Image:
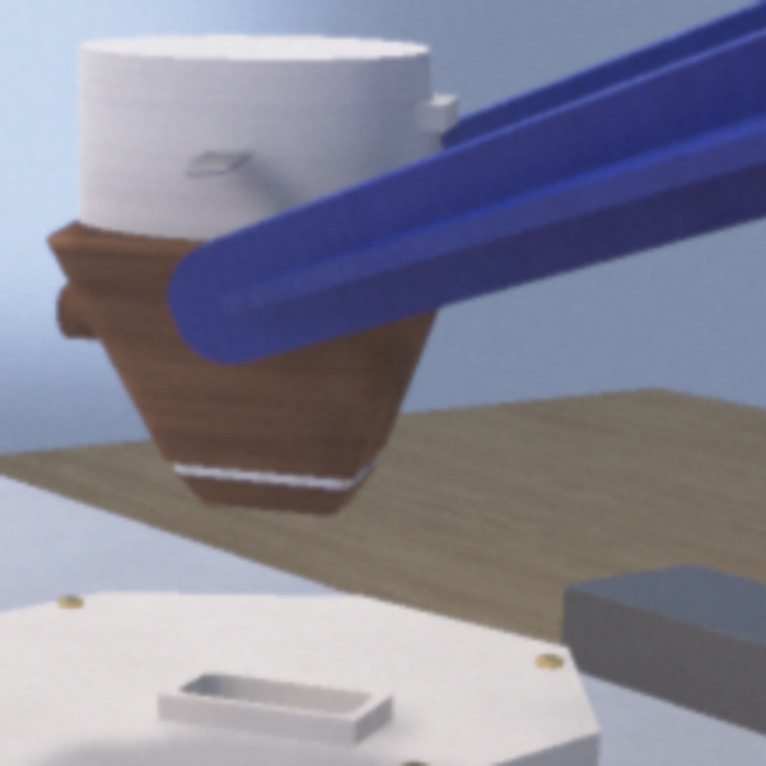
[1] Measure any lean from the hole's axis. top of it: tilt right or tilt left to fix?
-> right
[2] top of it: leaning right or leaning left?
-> left
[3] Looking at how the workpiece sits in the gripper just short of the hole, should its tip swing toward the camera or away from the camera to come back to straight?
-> Its tip should swing 9° toward the camera.
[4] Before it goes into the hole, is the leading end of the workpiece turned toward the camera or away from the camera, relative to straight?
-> away
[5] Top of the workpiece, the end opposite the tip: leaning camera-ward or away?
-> Camera-ward
